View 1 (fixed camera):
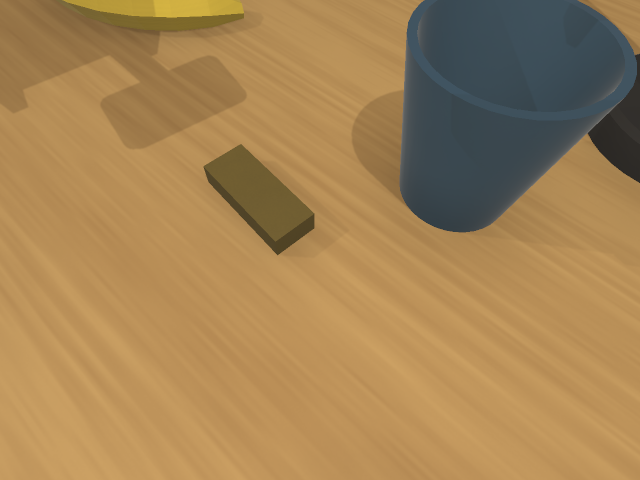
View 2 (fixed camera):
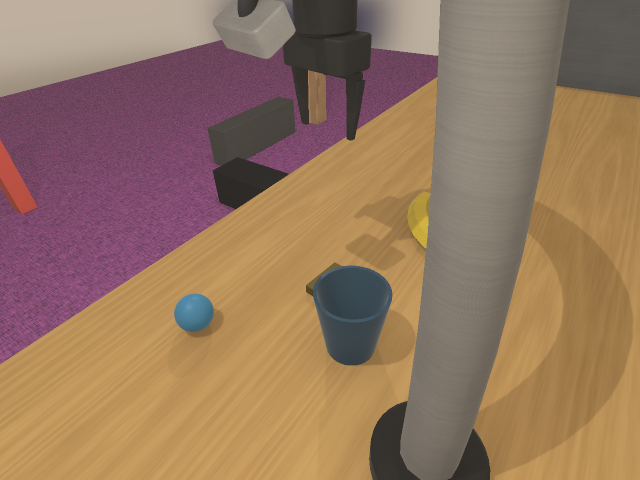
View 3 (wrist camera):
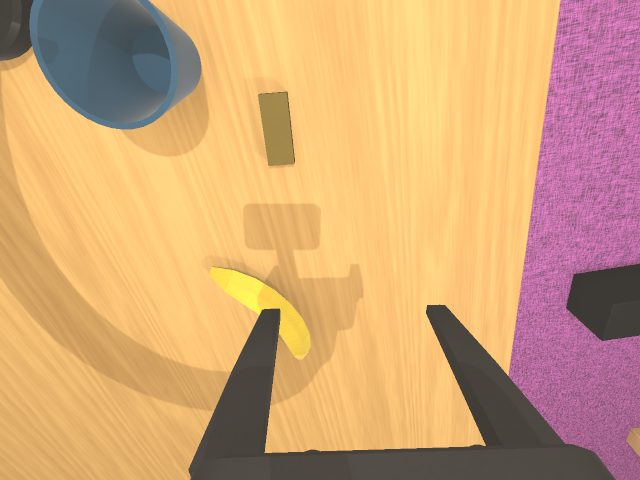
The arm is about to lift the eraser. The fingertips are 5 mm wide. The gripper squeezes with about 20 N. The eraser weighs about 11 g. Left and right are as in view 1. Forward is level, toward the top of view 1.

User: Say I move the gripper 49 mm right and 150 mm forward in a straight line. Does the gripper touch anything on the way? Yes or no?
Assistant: No
